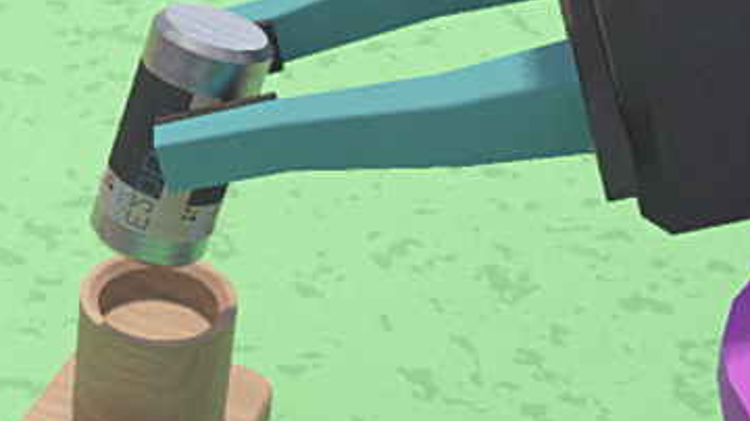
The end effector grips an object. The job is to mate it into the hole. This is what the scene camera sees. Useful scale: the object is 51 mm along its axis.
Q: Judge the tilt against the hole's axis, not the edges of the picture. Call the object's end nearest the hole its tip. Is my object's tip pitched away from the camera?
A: No.
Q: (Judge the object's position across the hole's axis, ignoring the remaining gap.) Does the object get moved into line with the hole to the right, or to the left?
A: right
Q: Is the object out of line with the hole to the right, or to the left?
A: left
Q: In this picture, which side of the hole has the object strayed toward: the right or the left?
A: It has strayed toward the left.
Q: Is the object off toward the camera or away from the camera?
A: toward the camera
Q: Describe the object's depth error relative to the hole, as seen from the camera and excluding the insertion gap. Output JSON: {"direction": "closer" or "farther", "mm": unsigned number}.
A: {"direction": "closer", "mm": 9.9}
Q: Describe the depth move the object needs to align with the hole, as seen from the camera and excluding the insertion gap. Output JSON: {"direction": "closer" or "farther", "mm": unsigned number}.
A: {"direction": "farther", "mm": 9.9}
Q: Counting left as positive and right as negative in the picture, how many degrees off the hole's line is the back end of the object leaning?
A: -11.8°
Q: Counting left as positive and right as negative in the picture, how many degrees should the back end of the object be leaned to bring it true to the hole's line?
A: 11.8°
